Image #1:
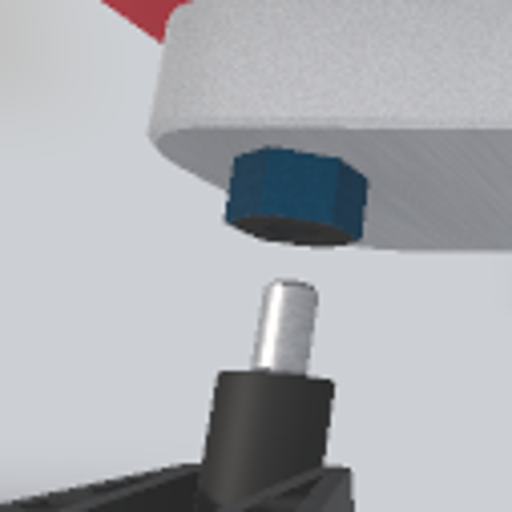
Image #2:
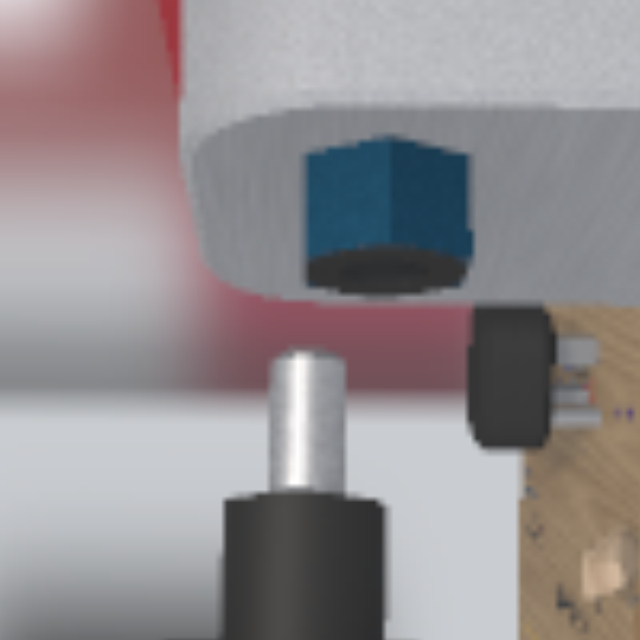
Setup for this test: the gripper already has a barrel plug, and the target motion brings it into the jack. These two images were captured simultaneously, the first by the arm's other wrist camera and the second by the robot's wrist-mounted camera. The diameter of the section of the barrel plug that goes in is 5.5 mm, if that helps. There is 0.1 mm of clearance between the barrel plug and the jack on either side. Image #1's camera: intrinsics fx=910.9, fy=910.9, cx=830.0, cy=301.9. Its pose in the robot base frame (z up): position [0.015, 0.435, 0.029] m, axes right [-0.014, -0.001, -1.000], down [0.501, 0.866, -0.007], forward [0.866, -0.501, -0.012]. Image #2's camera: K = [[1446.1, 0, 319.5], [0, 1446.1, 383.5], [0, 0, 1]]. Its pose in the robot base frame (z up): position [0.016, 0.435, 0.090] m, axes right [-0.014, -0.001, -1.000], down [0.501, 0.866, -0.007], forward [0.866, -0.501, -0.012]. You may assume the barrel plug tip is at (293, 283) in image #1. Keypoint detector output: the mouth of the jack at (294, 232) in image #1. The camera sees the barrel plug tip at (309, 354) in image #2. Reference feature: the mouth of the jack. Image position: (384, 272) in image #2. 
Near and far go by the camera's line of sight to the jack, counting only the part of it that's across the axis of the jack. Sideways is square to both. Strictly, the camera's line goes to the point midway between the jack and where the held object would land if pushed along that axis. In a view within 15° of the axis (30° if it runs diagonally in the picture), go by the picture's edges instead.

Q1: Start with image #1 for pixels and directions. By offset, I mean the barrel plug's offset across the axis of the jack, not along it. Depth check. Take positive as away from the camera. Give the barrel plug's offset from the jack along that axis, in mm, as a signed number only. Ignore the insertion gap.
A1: +10.7
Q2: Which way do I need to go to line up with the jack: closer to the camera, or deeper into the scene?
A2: Closer to the camera.
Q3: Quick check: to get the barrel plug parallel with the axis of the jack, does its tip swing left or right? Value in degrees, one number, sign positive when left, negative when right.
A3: 1
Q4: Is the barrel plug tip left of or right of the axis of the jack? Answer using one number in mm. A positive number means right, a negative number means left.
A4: 0.6
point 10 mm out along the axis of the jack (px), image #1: (281, 324)
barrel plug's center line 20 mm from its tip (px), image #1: (265, 459)
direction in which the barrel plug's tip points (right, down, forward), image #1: [0.02, -0.97, 0.22]
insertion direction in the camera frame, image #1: [0.00, -0.97, 0.22]
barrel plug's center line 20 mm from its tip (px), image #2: (302, 633)
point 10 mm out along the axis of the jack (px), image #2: (385, 419)
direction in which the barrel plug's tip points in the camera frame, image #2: [0.02, -0.97, 0.22]
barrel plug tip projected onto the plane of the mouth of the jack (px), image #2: (309, 310)
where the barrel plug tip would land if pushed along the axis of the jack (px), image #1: (297, 256)
